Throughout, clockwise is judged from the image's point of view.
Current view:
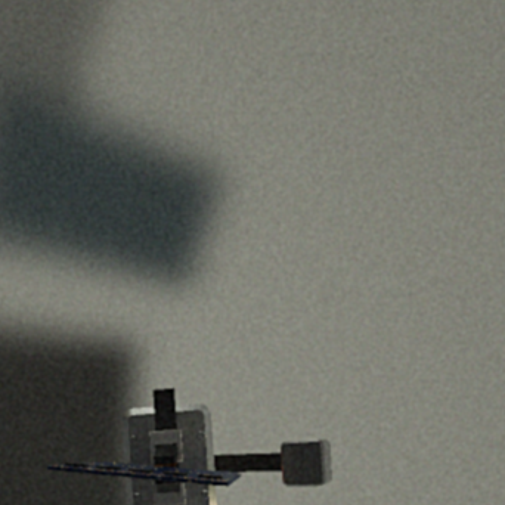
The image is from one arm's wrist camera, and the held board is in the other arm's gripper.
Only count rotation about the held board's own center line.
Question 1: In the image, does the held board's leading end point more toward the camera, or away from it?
toward

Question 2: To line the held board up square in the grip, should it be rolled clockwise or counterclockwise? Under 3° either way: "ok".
counterclockwise
